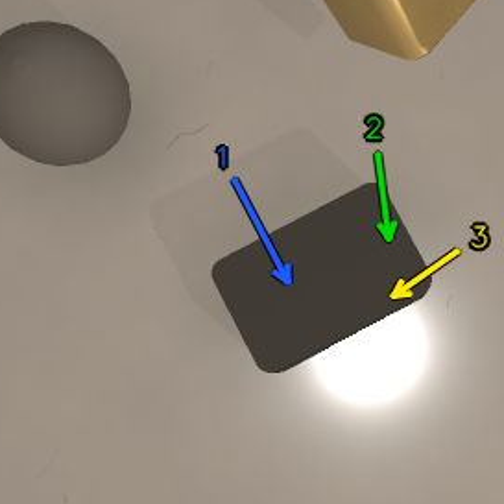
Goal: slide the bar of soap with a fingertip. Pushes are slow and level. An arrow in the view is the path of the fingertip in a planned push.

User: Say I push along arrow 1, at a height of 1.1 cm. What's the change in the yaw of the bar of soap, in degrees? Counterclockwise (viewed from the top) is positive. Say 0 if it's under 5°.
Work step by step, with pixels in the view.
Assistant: The push goes from [234, 180] to [288, 282].
In the view, it goes mostly down.
The center of mass is at [324, 279].
The push's line passes left of the center of mass.
Pushing down, left of the center of mass, turns it counterclockwise.
Answer: 27
